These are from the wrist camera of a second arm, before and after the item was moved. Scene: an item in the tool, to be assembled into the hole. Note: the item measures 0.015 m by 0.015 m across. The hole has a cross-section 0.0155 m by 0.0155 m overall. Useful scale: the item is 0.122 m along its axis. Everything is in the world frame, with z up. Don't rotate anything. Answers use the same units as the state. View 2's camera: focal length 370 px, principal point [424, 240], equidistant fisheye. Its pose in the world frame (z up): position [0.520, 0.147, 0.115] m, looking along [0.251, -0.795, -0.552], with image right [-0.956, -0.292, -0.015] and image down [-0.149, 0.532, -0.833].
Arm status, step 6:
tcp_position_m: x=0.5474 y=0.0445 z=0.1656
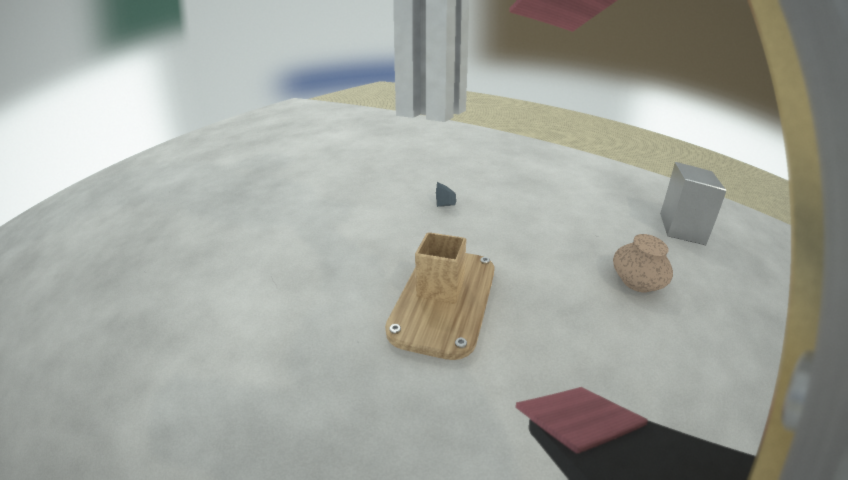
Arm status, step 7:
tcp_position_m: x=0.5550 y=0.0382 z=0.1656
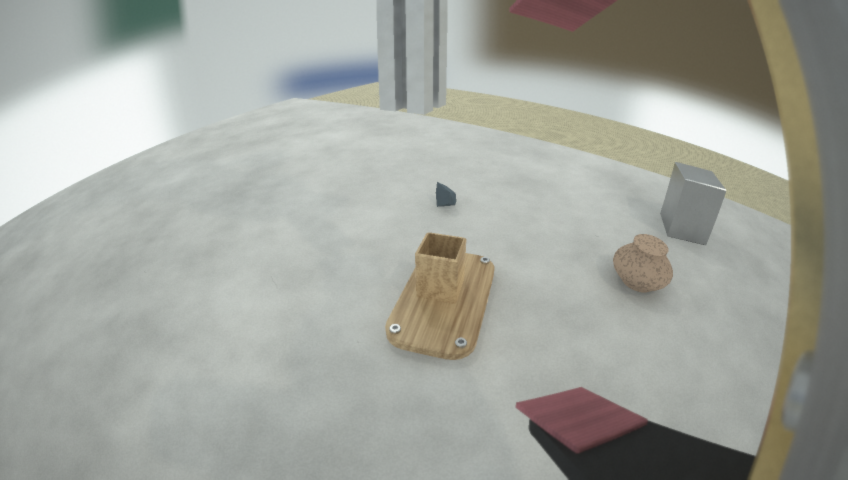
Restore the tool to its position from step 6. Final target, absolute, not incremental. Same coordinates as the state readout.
x=0.5474 y=0.0445 z=0.1656
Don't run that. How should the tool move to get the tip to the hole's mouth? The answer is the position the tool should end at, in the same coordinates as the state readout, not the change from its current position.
x=0.5498 y=0.0230 z=0.1049
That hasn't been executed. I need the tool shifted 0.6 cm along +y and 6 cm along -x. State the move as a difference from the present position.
x=-0.0600 y=0.0060 z=0.0000
